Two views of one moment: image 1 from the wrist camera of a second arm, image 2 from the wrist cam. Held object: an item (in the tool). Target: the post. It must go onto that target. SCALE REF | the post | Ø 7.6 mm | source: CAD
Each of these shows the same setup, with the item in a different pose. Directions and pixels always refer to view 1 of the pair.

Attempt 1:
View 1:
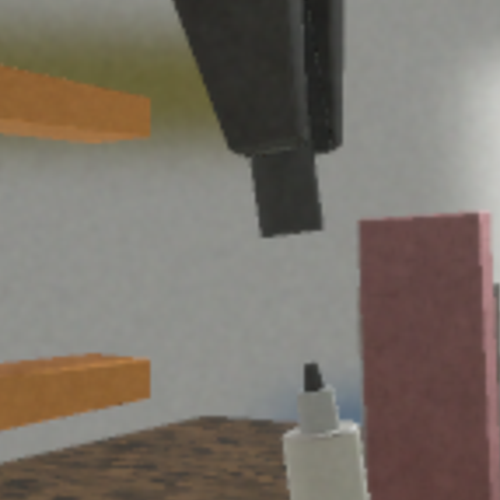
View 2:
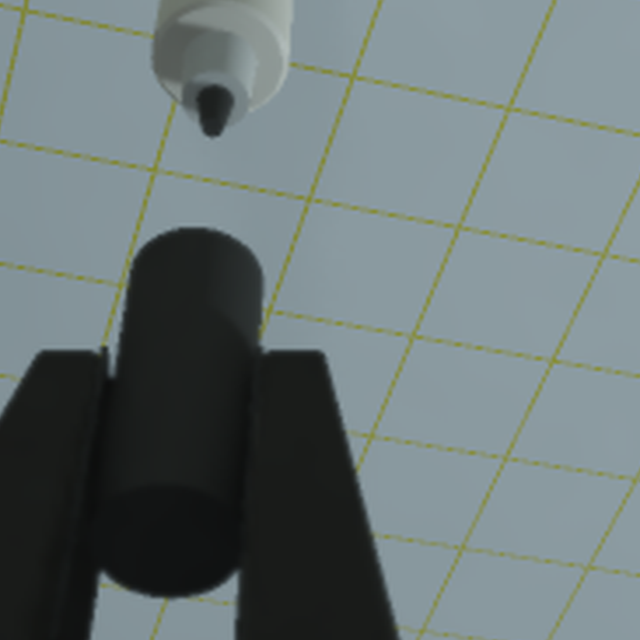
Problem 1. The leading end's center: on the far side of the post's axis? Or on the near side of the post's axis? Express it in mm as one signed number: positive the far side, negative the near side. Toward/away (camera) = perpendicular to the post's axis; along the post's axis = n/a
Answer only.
0
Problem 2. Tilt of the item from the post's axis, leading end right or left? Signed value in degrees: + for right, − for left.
0
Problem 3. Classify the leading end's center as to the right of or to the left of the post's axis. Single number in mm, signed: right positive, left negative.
0
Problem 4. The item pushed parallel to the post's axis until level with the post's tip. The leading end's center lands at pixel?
(310, 363)

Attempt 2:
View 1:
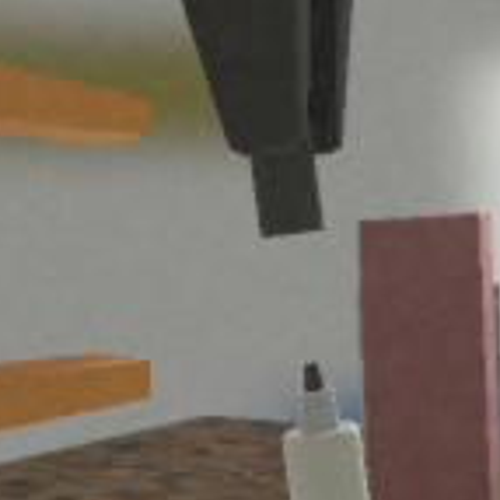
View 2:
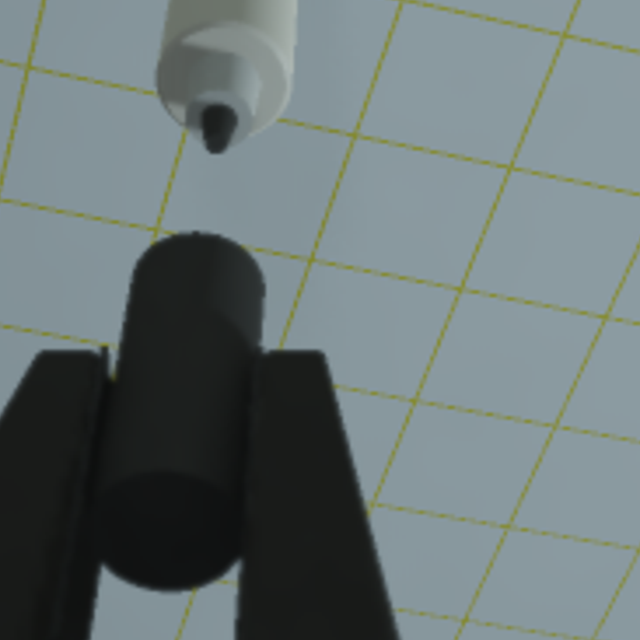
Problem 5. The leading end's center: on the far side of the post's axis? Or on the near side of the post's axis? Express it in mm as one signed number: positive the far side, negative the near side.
0
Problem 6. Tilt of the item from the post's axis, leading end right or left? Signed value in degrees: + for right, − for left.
0
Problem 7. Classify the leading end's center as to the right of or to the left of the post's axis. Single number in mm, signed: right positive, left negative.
0
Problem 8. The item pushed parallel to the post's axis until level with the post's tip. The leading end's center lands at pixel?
(310, 363)

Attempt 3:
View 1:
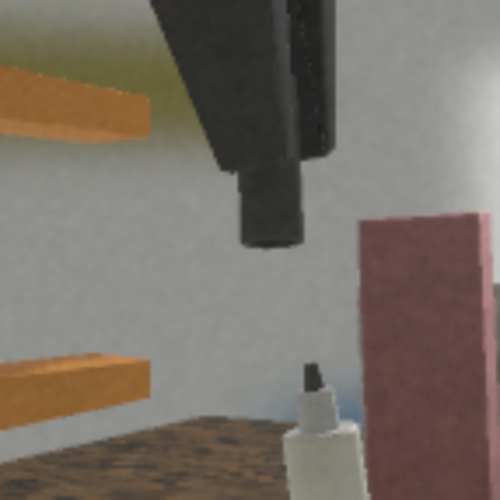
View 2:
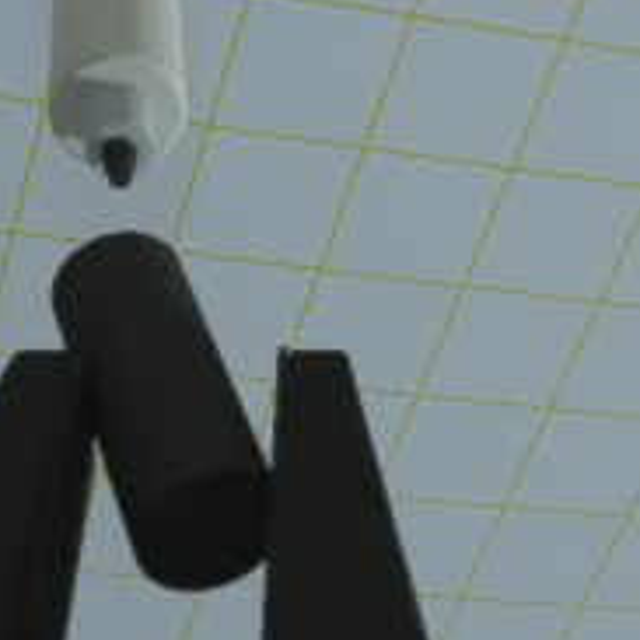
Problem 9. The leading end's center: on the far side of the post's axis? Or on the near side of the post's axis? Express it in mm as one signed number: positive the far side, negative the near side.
+1
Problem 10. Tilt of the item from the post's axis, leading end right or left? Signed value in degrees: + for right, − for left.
-5
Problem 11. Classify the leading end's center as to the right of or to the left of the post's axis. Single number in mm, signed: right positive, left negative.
-4
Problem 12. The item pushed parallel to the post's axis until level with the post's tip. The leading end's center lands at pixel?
(289, 365)

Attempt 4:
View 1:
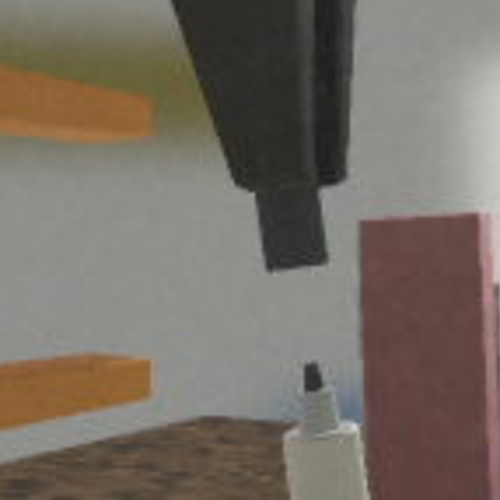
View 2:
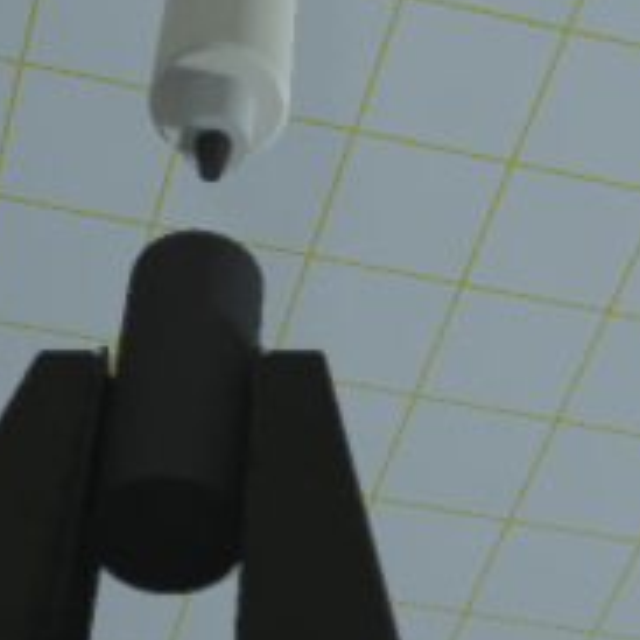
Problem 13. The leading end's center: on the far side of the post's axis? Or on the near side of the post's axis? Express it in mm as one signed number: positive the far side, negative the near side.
0
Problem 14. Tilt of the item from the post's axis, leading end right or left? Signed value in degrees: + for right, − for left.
0
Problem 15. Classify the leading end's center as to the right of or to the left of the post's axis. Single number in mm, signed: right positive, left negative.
0
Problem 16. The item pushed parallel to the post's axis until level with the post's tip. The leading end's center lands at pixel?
(310, 363)
